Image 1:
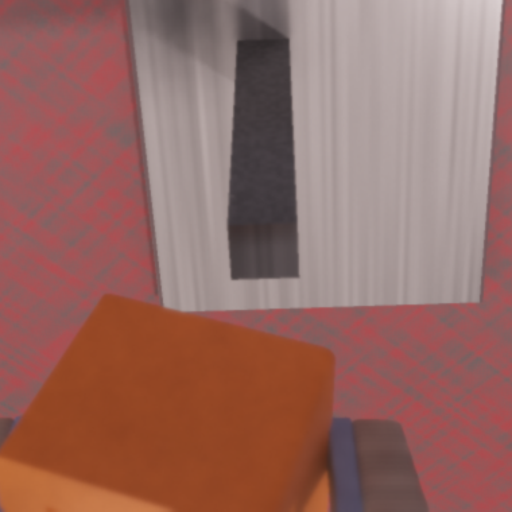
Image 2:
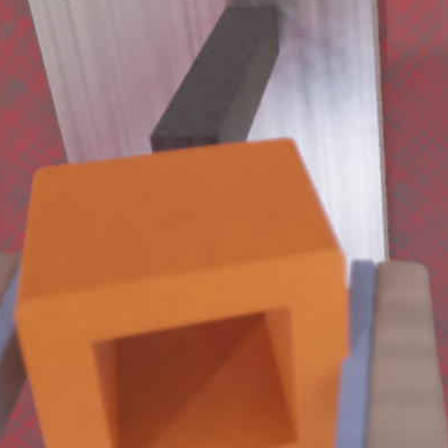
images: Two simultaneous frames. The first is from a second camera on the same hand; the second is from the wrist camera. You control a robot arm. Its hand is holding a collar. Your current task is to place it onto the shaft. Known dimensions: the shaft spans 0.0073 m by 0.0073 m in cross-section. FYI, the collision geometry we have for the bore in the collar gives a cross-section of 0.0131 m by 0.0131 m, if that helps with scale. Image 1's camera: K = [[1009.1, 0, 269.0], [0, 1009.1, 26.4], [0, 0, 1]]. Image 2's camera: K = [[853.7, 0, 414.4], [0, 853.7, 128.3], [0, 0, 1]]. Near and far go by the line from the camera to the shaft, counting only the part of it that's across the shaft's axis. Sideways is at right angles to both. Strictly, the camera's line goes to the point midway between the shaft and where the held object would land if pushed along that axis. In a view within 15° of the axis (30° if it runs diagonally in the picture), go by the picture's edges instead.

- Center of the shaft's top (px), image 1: (263, 252)
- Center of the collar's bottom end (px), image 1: (217, 404)
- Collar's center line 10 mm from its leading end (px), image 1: (173, 499)
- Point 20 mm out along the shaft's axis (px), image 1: (263, 401)
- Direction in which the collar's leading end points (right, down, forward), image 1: [0.31, -0.45, 0.83]
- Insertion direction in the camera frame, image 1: [0.00, -0.46, 0.89]
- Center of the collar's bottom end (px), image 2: (182, 255)
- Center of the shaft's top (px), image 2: (188, 166)
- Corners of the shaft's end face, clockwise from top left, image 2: (149, 137), (217, 135), (226, 194), (160, 195)
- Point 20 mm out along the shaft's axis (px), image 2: (134, 281)
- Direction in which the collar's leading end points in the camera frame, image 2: [-0.31, -0.43, 0.85]
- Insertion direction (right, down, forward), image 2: [0.00, -0.47, 0.88]
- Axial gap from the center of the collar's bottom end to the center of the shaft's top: 19 mm
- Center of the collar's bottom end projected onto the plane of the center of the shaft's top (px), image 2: (224, 152)
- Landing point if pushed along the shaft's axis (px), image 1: (225, 265)
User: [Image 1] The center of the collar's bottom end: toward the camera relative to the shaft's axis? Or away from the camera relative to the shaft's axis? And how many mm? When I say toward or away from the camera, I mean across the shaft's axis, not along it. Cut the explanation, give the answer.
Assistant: 2 mm away
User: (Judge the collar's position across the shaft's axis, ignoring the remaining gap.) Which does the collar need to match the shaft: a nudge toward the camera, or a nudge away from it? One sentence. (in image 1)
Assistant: It needs a nudge toward the camera.
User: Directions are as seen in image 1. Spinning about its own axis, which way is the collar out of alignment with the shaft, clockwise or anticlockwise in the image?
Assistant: It's out clockwise.
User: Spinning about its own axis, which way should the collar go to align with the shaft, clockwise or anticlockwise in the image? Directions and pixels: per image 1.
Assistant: It should go anticlockwise.
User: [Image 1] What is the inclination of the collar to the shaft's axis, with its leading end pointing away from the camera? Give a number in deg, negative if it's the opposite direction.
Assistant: -1.9
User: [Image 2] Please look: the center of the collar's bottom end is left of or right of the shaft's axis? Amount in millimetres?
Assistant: 3 mm right
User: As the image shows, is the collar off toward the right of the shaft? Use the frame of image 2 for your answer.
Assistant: Yes
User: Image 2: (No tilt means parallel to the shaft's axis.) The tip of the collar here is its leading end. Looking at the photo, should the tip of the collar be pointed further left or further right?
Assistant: It should be pointed further right.
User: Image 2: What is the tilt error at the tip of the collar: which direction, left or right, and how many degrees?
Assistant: Left, 16.0°
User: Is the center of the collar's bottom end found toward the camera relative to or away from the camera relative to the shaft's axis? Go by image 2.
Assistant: Toward
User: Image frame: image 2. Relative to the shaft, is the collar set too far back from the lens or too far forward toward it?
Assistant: Too far forward toward the lens, 3 mm.
